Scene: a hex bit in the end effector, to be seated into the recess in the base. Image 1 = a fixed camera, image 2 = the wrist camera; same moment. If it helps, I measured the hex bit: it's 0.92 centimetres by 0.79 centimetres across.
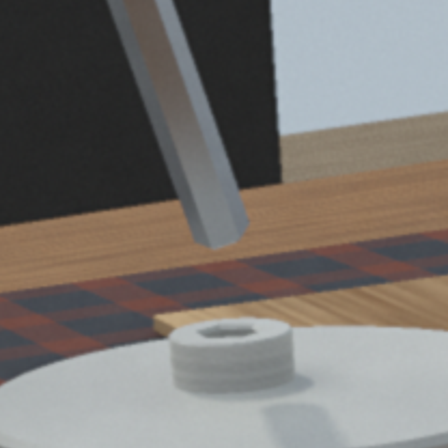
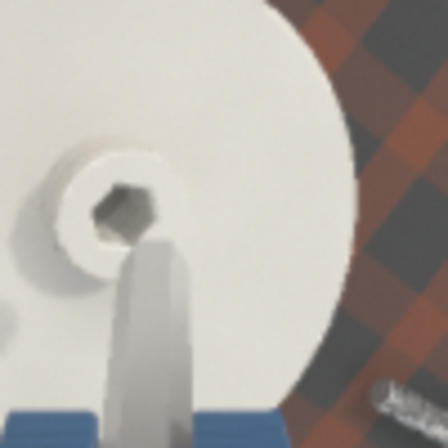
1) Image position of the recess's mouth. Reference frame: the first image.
x=230, y=330
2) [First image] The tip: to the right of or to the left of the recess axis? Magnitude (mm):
0.1 mm left
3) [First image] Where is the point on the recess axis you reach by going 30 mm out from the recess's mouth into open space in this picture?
x=217, y=142
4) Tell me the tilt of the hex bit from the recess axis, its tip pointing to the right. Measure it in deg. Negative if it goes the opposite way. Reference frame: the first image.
+14
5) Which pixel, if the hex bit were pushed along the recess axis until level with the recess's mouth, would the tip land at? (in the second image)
x=110, y=225
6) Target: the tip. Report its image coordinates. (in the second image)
x=154, y=266
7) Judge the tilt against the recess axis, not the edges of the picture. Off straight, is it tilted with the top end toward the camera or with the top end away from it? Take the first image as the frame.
Top toward
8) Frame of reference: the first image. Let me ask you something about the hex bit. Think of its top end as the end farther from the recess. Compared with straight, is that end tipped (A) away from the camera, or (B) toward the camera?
B
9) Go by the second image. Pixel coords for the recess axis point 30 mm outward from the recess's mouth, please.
x=214, y=299
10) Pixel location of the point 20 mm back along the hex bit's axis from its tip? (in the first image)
x=184, y=127
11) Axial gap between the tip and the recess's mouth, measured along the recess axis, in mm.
15.8 mm
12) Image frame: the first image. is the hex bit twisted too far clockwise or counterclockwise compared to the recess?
counterclockwise
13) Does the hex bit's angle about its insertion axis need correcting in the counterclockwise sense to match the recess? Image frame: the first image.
No.
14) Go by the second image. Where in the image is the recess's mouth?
x=125, y=217
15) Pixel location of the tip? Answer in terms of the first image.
x=223, y=235
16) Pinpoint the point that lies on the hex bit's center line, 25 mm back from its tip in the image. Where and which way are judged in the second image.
x=151, y=335
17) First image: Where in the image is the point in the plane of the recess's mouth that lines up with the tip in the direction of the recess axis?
x=229, y=333
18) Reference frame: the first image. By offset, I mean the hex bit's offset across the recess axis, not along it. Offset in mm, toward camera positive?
2.3 mm
